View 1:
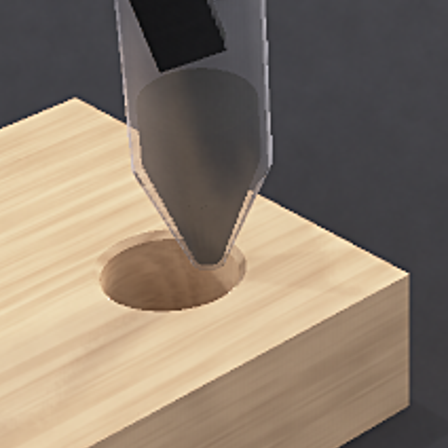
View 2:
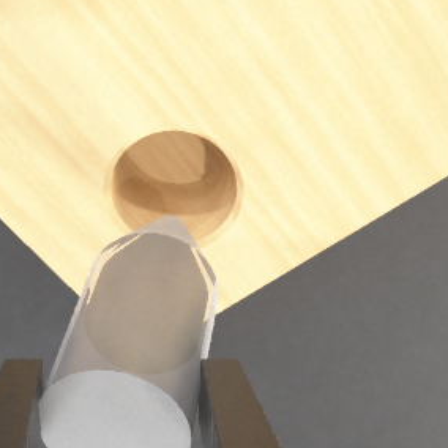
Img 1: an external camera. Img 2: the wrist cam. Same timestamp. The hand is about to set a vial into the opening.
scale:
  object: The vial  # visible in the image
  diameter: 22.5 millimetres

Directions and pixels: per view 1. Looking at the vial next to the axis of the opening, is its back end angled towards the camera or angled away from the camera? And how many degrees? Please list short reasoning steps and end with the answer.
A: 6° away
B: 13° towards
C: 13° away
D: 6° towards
Leading end at [208, 260]
30 mm back along its center line: [197, 108]
If it were straight, that would be at [198, 98]
The difference has a component of 8.9 px towards the camera
At about 2.95 px/mm, that's 8.9 / 2.95 = 3.0 mm
Its back end leans asin(3.0 / 30) = 6° that way, so its leading end points away from the camera
So: D
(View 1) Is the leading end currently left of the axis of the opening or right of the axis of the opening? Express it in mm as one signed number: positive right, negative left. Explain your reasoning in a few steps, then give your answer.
Leading end at [208, 260], opening at [169, 268]
Gap along the axis ≈ 1.4 mm
Pushed straight in, it lands at [209, 267]
Its miss has a component of 39.8 px right
Scale that way ≈ 6.03 px/mm
Offset = 39.8 / 6.03 = 6.6 mm
So: 6.6
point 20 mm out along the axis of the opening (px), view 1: [161, 163]
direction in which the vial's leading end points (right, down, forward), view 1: [0.03, 0.77, 0.64]
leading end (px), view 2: [170, 228]
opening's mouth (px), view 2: [173, 193]
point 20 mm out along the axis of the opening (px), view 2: [167, 253]
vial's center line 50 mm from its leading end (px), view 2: [120, 404]
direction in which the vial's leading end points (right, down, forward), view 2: [0.19, -0.66, 0.73]
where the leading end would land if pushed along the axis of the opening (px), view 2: [171, 224]
